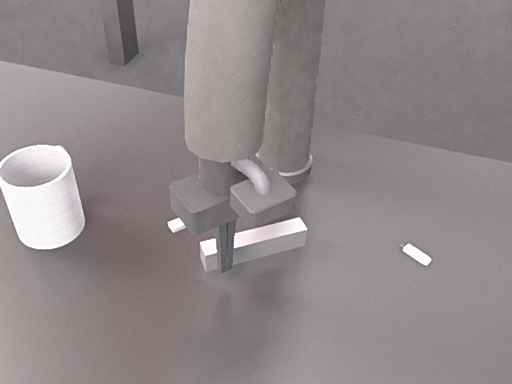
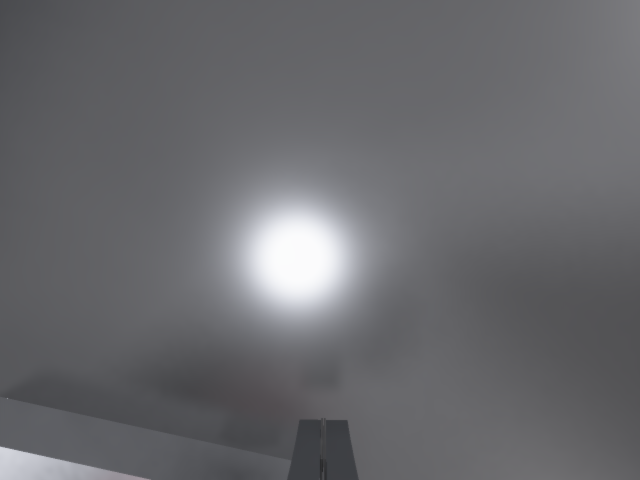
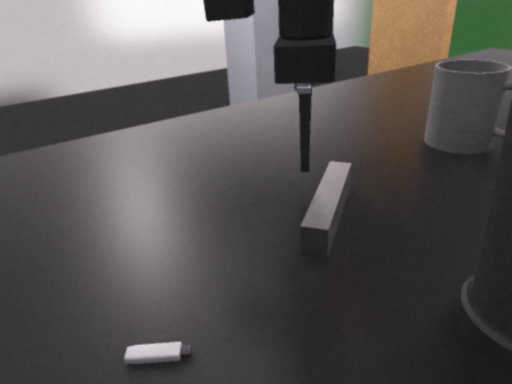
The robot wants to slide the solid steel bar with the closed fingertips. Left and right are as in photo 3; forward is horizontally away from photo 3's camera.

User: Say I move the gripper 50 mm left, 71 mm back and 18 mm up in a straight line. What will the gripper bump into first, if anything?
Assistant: Nothing
